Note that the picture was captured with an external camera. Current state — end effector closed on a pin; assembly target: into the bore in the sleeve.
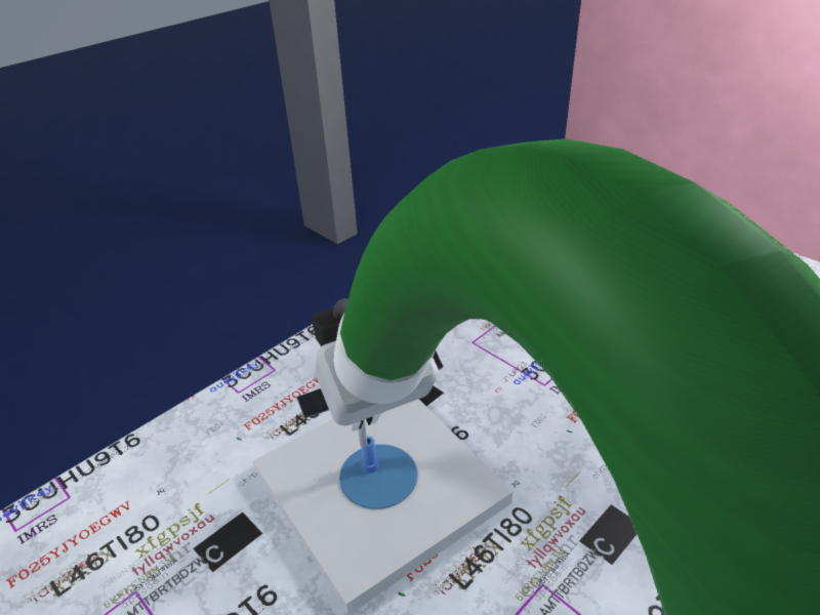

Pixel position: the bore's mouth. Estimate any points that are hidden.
[367, 441]
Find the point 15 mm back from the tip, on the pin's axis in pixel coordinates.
[362, 433]
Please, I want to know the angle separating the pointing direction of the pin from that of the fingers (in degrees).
27
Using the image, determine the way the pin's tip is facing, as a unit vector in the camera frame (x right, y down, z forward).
[0.03, 0.79, 0.62]
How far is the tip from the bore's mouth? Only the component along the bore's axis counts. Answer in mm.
1 mm
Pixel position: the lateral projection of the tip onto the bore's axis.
[367, 440]
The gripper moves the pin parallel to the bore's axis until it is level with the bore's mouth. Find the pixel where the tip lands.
[363, 445]
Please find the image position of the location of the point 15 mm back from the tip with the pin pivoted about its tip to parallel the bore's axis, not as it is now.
[362, 433]
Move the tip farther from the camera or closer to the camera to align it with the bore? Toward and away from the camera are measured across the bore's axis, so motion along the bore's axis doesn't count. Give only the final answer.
farther
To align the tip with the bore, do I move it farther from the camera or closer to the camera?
farther
